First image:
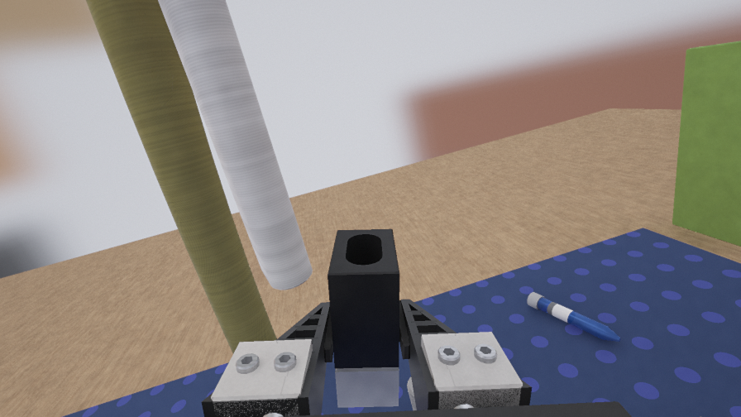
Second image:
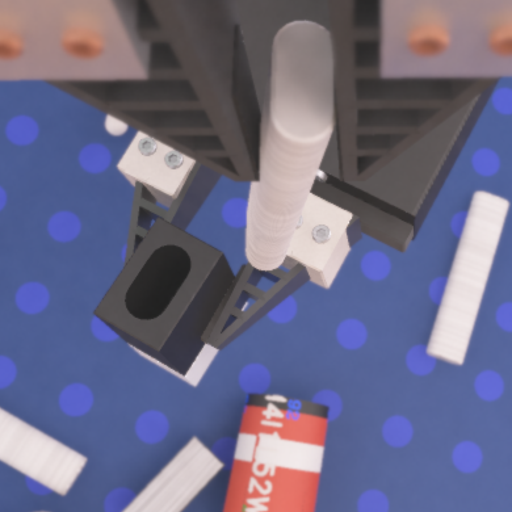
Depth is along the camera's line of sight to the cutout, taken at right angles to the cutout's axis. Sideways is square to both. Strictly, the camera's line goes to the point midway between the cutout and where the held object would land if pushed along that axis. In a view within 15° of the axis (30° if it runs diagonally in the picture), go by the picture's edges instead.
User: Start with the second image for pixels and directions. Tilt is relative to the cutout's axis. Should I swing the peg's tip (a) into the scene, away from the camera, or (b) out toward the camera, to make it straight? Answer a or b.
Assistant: b

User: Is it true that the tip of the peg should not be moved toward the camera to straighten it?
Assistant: No

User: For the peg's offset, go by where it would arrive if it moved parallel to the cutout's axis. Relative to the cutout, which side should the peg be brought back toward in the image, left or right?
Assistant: Left

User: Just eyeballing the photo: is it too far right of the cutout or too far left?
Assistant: It's too far right.

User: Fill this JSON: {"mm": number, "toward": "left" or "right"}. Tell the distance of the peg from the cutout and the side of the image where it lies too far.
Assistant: {"mm": 27.3, "toward": "right"}

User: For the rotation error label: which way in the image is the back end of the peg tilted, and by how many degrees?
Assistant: Right, 6°

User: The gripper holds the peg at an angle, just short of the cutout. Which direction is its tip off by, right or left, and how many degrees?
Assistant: Left, 6 degrees

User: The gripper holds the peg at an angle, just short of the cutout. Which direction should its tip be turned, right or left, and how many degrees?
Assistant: Right, 6 degrees

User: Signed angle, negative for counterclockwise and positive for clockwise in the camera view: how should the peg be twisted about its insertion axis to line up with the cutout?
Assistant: 30°
